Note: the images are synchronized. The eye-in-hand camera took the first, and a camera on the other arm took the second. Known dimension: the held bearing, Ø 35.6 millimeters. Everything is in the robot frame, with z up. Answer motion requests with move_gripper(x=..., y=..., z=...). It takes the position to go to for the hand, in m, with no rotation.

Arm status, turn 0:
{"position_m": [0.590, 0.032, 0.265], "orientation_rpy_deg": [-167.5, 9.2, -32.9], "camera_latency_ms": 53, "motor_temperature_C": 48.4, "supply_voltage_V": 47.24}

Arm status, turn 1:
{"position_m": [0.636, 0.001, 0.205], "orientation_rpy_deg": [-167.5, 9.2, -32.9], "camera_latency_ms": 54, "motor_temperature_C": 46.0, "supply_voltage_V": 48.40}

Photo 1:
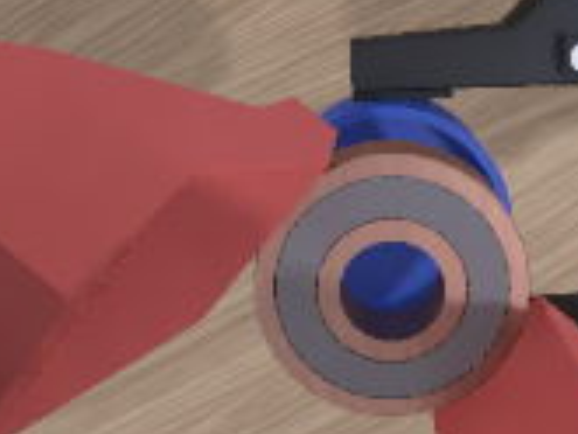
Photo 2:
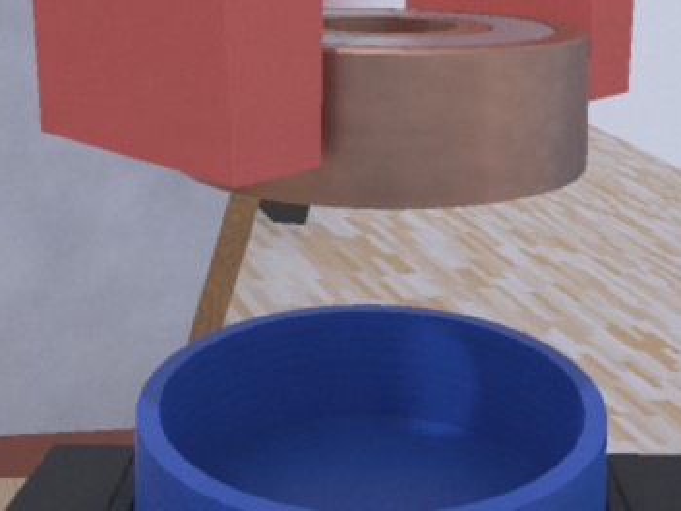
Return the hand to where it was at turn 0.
move_gripper(x=0.590, y=0.032, z=0.265)
